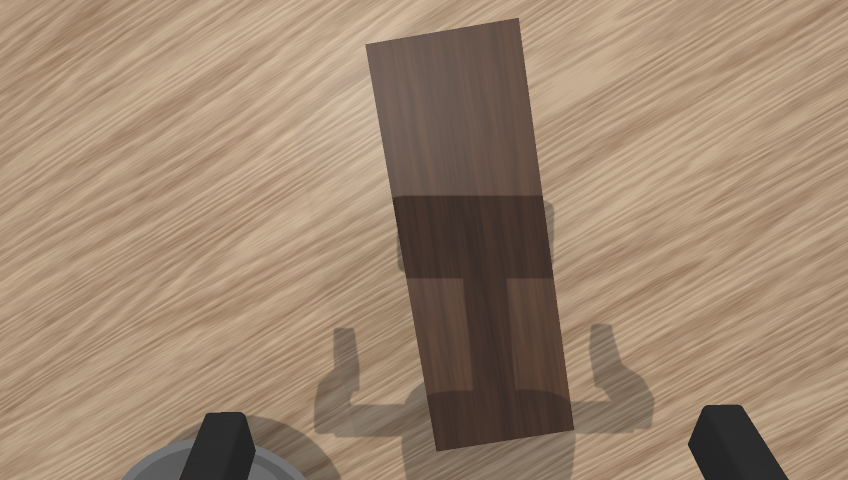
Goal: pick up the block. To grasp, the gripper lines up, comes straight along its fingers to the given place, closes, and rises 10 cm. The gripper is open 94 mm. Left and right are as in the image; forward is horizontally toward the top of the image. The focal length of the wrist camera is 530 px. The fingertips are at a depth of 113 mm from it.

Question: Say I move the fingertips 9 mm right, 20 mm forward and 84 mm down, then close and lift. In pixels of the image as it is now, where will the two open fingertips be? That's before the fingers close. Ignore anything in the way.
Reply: (346, 265) and (604, 261)

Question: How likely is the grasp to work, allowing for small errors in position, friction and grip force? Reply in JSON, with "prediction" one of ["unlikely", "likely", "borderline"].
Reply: {"prediction": "borderline"}

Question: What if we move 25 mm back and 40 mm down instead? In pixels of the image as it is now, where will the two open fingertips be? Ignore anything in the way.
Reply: (298, 444) and (618, 439)

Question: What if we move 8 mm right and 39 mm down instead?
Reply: (321, 363) and (651, 358)

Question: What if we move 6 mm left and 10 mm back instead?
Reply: (223, 476) and (660, 469)

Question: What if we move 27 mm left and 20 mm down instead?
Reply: (168, 391) and (545, 385)

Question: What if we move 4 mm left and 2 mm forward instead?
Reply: (233, 424) and (676, 418)

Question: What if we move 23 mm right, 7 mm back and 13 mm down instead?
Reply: (367, 431) and (760, 425)

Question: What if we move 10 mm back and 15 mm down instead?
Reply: (272, 438) and (660, 432)
